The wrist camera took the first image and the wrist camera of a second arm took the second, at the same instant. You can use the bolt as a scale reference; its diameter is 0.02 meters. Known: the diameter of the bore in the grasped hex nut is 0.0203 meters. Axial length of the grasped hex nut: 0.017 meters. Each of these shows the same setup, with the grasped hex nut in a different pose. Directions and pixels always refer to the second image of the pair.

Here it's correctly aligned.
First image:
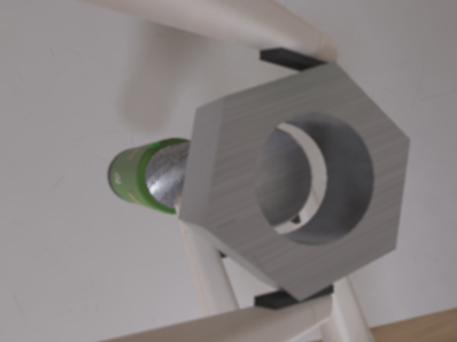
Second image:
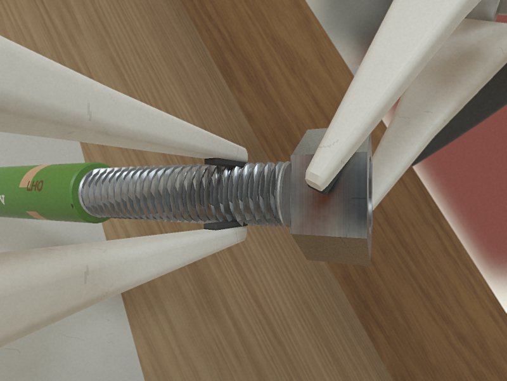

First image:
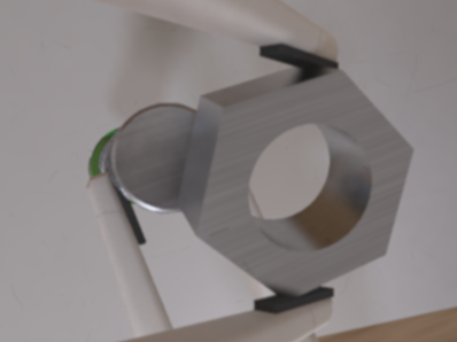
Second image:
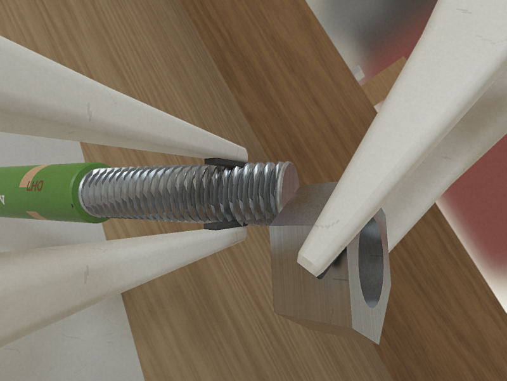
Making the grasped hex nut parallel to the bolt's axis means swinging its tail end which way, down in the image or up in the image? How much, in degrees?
down, 3.0°
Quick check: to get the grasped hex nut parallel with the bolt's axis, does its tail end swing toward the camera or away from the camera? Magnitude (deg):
away, 12.9°
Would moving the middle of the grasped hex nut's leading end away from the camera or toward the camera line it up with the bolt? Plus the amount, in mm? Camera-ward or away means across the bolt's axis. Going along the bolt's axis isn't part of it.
away, 5.8 mm
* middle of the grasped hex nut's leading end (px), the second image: (304, 256)
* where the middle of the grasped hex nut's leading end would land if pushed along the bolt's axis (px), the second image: (283, 254)

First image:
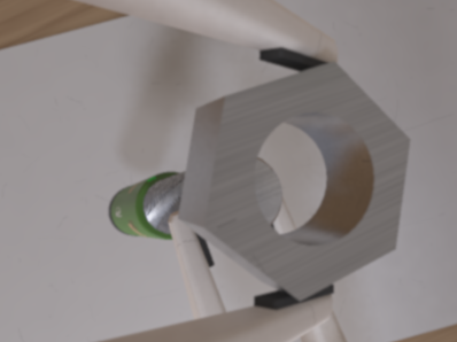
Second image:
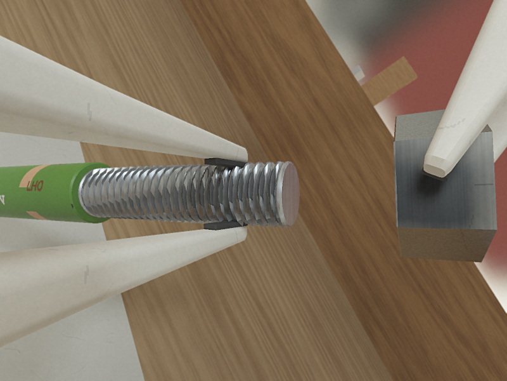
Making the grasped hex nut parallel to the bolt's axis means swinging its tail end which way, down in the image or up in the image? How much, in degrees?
down, 1.9°
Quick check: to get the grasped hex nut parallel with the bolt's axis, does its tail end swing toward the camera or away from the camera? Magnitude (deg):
away, 4.2°
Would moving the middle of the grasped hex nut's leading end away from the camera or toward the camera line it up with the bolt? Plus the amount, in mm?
toward, 3.0 mm
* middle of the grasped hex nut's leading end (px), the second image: (397, 186)
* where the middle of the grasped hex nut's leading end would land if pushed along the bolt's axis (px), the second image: (294, 186)
